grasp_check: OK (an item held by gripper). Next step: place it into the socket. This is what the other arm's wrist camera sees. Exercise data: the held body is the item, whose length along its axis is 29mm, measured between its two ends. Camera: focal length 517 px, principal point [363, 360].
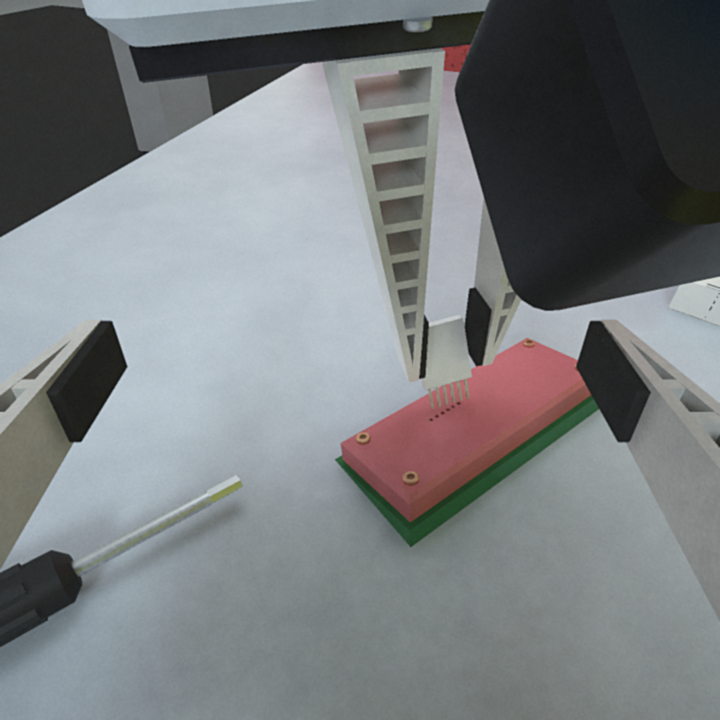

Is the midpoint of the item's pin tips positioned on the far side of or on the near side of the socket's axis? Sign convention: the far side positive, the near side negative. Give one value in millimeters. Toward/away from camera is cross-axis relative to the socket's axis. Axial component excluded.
+1.6

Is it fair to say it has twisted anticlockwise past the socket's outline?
No

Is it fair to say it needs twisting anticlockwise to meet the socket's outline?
Yes

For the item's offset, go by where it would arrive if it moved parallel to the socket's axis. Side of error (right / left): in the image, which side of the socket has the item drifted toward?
Right

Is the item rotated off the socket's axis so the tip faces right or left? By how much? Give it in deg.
Right, 8 deg

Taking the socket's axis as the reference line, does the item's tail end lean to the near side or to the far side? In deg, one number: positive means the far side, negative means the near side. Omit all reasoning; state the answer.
+12

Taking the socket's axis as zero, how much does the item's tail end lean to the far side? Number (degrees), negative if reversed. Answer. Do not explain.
+12

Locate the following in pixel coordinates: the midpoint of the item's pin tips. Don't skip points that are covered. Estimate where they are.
[450, 403]

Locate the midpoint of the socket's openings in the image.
[445, 411]

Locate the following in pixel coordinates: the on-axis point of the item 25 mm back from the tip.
[439, 333]

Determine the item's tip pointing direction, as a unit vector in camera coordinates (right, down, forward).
[0.20, 0.92, 0.33]

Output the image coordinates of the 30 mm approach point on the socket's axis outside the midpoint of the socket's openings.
[444, 334]

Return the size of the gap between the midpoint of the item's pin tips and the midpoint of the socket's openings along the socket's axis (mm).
2.2 mm

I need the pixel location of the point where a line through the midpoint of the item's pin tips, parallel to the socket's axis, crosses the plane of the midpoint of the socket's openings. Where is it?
[450, 408]

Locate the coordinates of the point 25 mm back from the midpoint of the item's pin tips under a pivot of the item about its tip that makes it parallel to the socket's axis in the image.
[450, 339]
